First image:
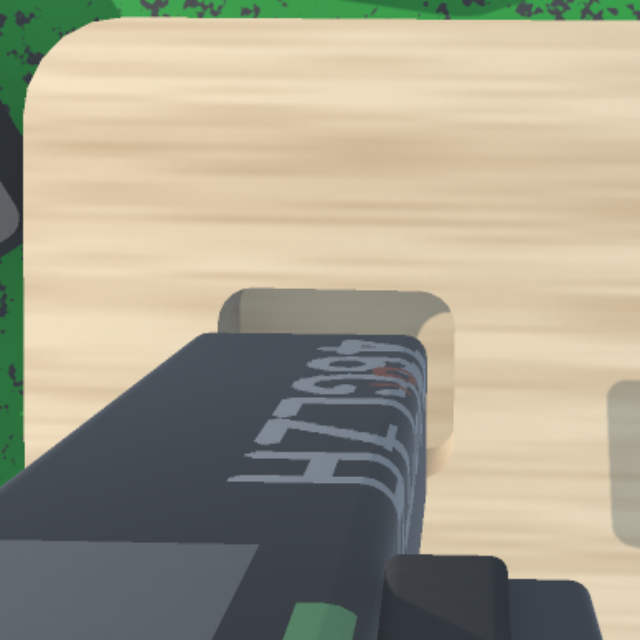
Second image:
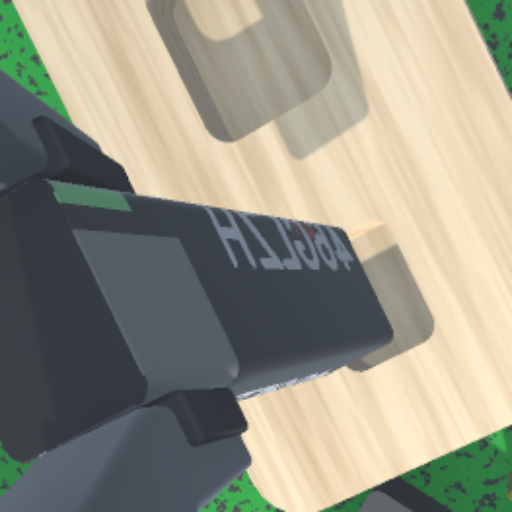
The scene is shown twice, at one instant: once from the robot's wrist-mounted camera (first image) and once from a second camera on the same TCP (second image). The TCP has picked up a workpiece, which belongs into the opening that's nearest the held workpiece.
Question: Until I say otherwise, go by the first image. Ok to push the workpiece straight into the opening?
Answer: Yes. It's lined up and straight, so push it straight in.
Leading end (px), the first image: [306, 424]
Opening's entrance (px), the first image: [335, 383]
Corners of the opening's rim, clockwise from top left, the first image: [218, 287], [455, 291], [453, 479], [217, 472]
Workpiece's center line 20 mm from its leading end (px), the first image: [274, 482]
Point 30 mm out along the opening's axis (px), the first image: [291, 460]
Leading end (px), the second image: [328, 302]
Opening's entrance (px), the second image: [366, 297]
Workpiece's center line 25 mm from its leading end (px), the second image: [270, 307]
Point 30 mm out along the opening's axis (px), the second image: [317, 302]
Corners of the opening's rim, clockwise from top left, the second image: [292, 261], [382, 212], [441, 333], [350, 378]
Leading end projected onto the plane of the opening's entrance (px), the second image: [362, 298]
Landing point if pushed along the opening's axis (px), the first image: [335, 374]
